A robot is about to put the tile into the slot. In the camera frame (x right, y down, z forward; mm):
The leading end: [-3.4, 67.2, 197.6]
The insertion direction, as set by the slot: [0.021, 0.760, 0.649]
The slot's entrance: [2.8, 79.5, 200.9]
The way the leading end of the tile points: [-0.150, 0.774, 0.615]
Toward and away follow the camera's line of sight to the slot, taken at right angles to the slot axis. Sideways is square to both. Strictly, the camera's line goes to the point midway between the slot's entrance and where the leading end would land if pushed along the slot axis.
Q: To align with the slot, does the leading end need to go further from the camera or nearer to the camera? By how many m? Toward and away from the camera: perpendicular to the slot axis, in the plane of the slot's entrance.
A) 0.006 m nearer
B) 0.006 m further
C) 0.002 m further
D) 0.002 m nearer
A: A
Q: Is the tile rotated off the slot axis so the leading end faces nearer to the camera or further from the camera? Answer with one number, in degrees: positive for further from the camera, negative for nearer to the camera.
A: -2
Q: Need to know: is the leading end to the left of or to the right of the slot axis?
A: Left
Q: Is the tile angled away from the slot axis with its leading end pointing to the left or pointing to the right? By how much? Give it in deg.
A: 10° left
